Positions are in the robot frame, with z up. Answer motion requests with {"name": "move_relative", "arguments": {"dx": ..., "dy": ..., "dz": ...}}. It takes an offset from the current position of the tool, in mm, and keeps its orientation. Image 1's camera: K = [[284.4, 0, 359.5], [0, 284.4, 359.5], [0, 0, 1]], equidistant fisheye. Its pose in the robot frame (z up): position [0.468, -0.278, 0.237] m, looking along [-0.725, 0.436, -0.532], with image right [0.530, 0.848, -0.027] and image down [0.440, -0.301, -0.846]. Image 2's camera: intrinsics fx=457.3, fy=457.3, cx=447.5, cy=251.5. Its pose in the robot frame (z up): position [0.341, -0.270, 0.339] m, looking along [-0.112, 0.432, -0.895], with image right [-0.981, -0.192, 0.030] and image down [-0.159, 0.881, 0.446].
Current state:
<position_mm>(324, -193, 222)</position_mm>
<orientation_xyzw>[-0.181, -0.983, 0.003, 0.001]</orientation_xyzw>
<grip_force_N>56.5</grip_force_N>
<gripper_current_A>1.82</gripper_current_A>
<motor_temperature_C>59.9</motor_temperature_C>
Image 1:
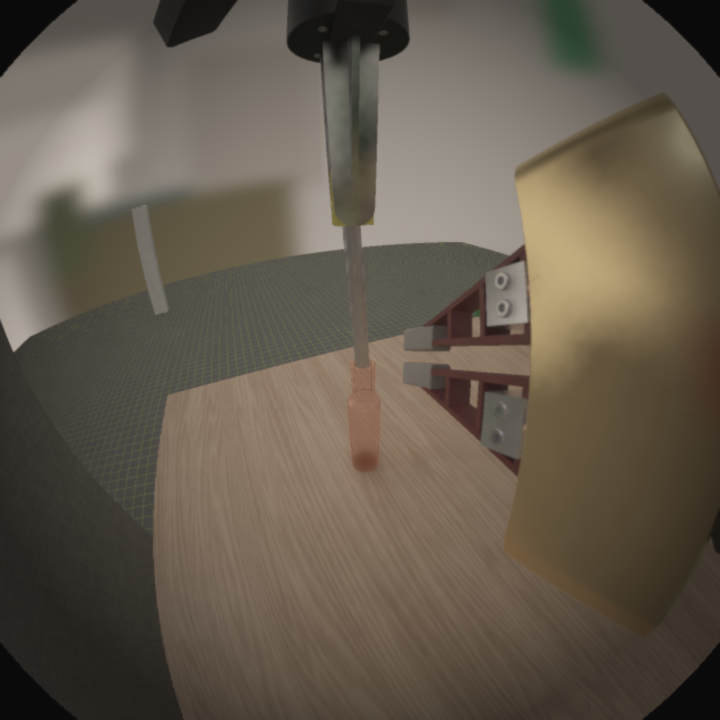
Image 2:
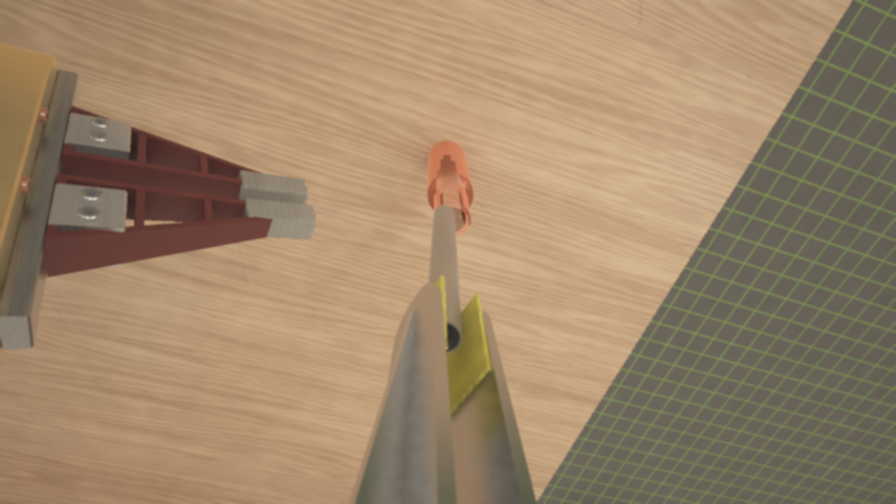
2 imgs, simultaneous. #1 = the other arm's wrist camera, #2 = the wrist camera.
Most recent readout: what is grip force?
56.5 N
